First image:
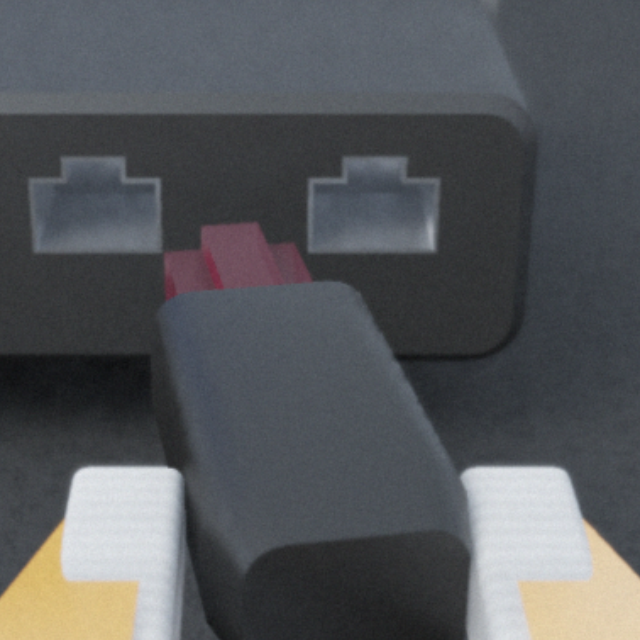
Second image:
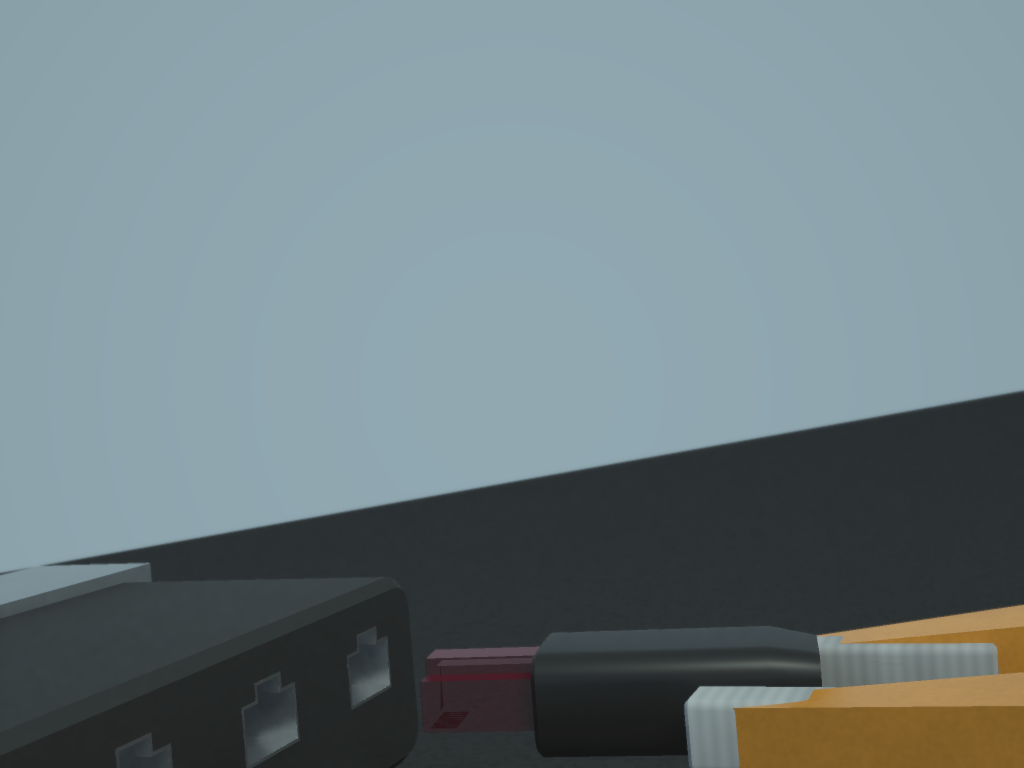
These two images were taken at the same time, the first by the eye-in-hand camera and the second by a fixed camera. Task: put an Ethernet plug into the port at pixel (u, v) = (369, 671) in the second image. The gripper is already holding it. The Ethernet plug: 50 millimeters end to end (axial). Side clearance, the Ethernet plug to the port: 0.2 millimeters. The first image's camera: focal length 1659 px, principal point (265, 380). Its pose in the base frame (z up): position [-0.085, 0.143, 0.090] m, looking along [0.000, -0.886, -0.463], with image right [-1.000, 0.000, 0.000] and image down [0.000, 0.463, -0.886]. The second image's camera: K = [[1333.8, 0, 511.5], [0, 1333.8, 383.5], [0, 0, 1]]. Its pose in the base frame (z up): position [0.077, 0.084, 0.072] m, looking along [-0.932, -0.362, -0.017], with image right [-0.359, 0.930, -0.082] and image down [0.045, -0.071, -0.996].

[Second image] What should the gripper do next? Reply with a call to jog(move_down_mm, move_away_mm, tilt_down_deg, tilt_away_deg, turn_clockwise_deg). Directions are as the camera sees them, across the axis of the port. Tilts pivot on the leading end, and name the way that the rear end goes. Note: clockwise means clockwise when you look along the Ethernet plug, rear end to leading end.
jog(-3.1, 13.5, 2, -10, 0)
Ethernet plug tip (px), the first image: (229, 280)
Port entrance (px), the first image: (373, 215)
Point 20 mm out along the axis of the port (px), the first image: (386, 301)
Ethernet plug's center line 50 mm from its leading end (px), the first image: (355, 607)
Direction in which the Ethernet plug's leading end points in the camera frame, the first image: [-0.18, -0.47, 0.87]
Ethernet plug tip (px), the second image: (431, 695)
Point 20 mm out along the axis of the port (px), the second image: (496, 672)
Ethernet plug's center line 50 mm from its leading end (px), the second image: (819, 686)
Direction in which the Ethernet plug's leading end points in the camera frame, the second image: [-0.98, 0.07, 0.19]
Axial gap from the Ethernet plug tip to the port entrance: 16.4 mm
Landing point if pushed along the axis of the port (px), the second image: (323, 693)
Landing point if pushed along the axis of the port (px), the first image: (232, 211)

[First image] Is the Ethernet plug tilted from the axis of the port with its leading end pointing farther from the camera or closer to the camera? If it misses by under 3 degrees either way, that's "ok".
ok

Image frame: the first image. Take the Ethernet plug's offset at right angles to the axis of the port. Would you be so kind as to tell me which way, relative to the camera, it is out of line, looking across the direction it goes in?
Toward the camera

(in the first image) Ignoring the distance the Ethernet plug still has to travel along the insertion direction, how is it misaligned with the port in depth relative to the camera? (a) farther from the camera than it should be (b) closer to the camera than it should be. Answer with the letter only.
b
